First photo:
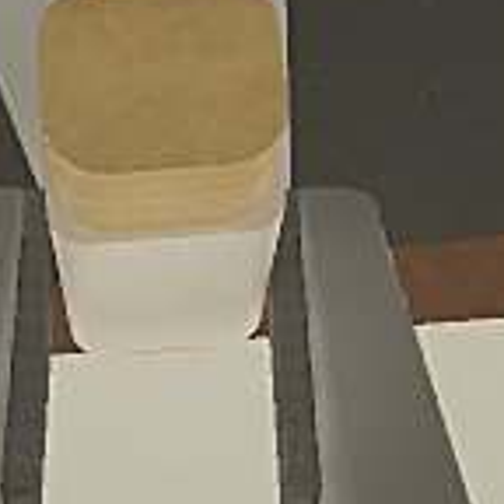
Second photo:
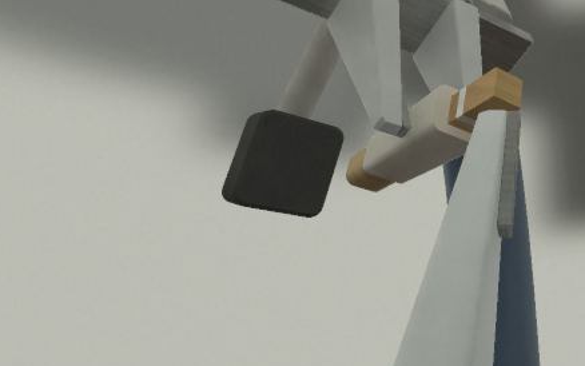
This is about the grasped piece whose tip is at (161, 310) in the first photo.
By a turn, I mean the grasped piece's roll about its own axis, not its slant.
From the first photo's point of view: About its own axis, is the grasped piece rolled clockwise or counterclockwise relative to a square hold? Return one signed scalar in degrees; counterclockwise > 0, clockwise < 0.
5
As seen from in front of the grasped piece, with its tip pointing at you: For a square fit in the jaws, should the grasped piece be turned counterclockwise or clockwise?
counterclockwise
